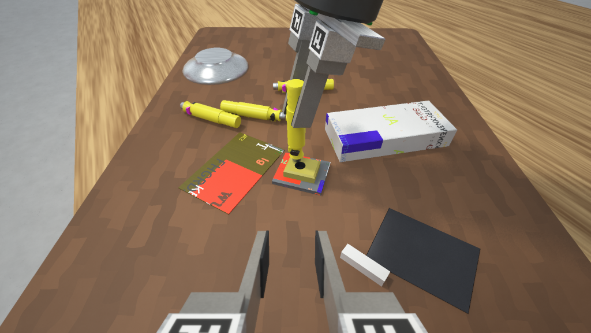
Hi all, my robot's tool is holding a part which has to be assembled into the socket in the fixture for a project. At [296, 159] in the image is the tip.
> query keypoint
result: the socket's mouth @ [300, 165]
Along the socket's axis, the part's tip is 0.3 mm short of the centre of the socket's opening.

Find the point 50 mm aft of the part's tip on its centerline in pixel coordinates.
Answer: [296, 111]
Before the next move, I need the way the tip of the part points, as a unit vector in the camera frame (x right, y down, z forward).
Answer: [0.02, 0.72, 0.70]
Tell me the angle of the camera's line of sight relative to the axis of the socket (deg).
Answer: 44.6°
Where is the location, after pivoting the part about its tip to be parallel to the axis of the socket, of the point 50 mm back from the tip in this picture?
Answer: [297, 111]
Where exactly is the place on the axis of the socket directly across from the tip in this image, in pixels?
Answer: [300, 165]
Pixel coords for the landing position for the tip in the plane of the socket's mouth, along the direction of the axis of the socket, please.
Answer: [296, 159]
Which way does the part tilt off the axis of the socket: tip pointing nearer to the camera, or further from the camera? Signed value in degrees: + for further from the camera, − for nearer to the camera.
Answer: -1.3
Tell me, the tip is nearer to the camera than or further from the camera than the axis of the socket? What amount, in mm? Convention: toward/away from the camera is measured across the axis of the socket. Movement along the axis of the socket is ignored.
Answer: Further, 7 mm
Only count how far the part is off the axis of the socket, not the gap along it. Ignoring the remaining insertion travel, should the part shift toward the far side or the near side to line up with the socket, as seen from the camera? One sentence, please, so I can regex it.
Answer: It should shift toward the near side.
